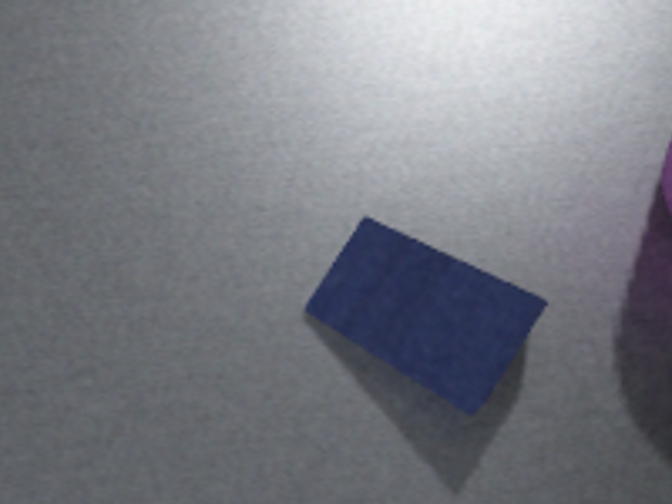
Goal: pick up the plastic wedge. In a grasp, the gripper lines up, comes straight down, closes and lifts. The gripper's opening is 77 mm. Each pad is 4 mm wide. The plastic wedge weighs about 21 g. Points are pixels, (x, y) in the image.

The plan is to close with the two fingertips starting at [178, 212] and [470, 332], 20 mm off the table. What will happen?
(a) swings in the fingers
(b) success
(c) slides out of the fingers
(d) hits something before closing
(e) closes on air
d
